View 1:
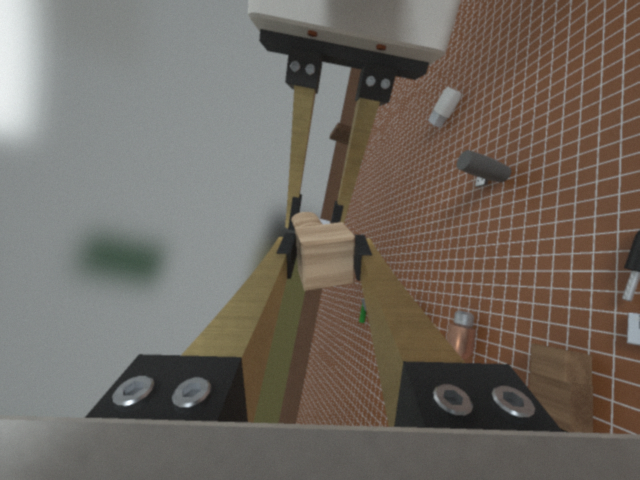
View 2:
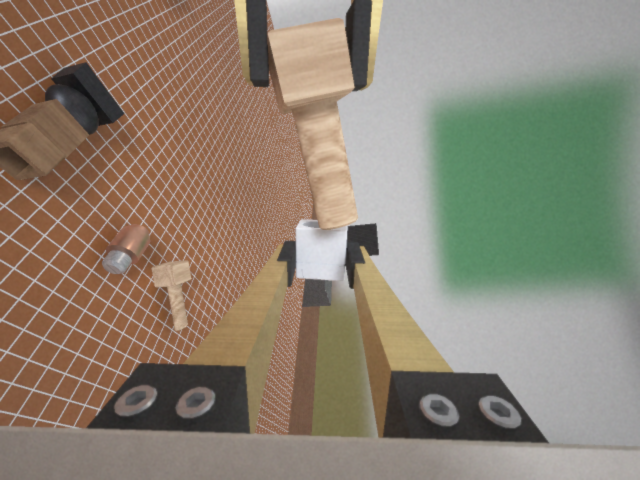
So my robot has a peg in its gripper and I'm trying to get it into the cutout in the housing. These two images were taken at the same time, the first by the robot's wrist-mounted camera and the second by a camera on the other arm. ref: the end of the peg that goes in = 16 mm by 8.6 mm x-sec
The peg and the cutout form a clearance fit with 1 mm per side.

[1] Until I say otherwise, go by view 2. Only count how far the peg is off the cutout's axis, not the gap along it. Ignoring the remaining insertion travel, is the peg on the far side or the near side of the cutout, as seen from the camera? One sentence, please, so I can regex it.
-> It is on the near side.

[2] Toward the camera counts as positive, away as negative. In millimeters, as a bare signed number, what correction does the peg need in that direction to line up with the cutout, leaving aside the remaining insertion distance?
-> -13.0

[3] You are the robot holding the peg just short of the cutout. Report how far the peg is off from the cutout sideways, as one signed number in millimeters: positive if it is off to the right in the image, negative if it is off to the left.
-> +7.0 mm

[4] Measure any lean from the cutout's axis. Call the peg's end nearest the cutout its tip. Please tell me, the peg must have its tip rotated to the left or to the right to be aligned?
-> To the left.
